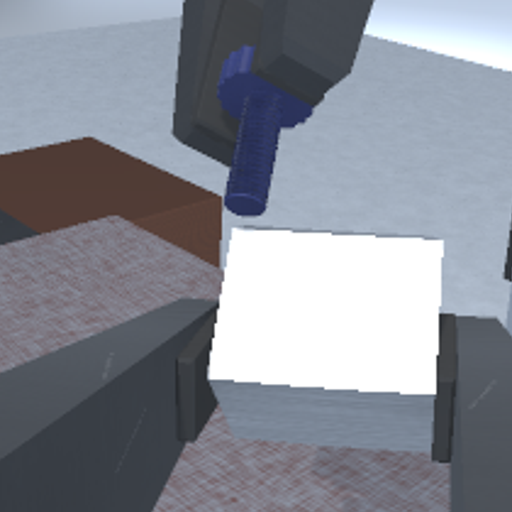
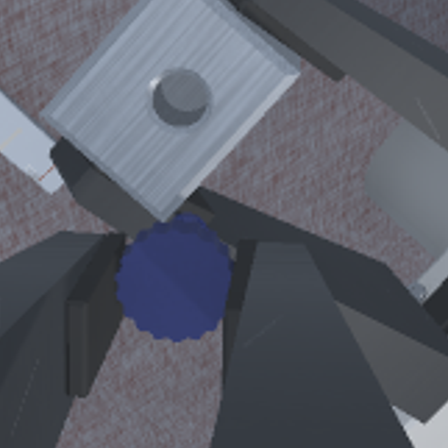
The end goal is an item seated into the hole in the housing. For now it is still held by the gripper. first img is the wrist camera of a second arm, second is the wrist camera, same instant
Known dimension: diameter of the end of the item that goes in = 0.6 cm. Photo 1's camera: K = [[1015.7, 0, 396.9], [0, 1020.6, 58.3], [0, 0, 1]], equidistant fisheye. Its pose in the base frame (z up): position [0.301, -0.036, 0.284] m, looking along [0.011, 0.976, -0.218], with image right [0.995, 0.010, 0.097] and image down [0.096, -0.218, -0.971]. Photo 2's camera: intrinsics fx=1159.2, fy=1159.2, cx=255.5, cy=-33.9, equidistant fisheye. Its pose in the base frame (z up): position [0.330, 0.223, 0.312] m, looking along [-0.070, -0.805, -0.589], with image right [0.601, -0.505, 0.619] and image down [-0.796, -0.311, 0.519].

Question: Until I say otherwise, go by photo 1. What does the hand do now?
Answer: Move the item 15 mm right and 11 mm away from the camera. Then slide it straight in.
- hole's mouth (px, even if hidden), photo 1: [346, 261]
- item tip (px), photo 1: [244, 206]
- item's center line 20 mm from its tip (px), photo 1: [267, 89]
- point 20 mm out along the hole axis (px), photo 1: [358, 148]
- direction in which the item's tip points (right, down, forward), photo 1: [-0.08, 0.77, -0.63]
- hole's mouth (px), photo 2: [179, 101]
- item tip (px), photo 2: [187, 232]
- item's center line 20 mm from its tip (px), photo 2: [176, 280]
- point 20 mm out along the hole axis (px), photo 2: [163, 131]
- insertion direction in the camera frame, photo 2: [0.03, -0.07, 1.00]
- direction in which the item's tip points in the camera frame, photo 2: [0.01, -0.06, 1.00]
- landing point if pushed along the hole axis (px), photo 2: [187, 232]
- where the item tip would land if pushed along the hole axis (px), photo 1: [244, 208]
